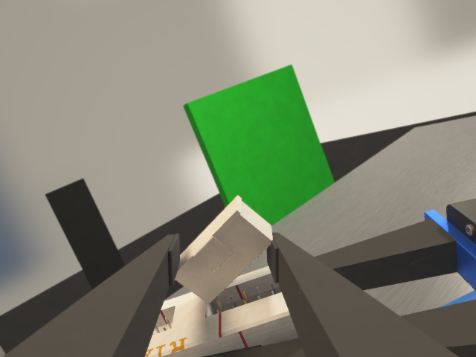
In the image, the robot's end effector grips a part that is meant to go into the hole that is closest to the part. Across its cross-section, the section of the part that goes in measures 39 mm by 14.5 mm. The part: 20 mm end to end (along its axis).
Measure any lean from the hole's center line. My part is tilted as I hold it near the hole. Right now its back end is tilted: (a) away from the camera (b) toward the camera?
a

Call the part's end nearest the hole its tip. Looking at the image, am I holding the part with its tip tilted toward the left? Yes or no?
No

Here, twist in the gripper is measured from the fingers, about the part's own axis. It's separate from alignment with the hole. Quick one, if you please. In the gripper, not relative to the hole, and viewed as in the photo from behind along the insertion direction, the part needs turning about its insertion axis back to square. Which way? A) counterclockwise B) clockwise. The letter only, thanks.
A

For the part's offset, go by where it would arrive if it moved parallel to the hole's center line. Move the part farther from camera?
No

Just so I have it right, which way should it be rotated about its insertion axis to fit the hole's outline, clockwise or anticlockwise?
Anticlockwise

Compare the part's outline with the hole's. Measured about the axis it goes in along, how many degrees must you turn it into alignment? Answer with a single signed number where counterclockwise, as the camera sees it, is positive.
+3 degrees
